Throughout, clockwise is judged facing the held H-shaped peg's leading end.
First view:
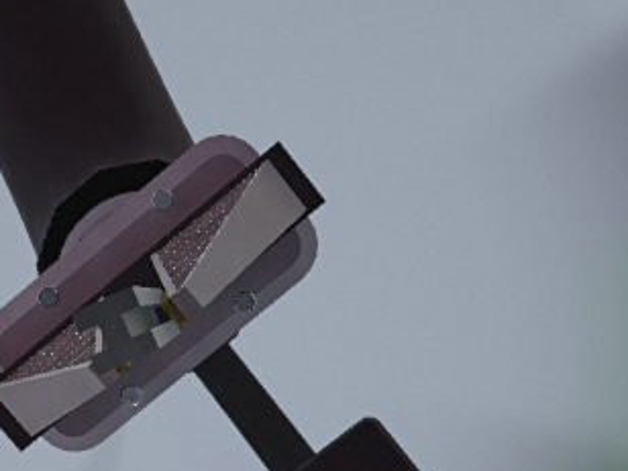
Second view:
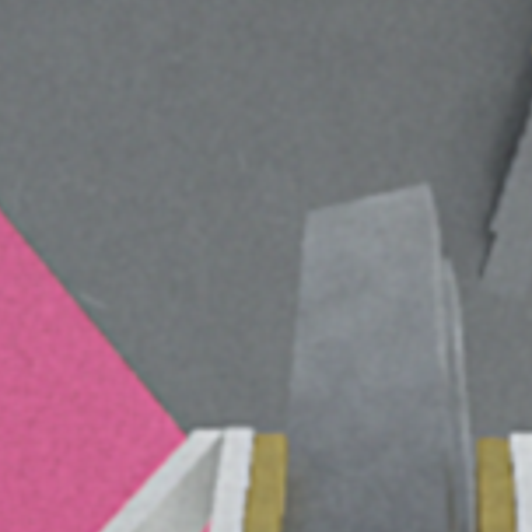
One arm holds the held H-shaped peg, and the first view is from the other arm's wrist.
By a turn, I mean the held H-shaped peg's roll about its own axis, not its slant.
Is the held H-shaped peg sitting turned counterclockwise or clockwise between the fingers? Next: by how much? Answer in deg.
15° clockwise
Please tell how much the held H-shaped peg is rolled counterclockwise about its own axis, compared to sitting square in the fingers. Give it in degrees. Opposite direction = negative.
-15
